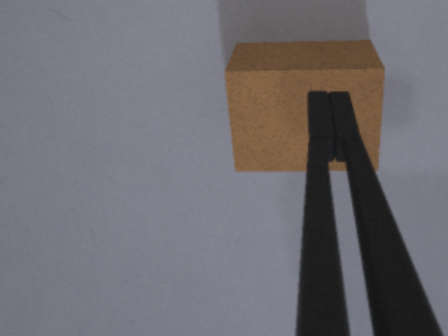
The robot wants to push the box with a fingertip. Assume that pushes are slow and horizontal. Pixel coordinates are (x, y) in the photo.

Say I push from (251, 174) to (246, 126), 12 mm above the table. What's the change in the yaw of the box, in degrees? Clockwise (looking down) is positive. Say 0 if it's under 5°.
13
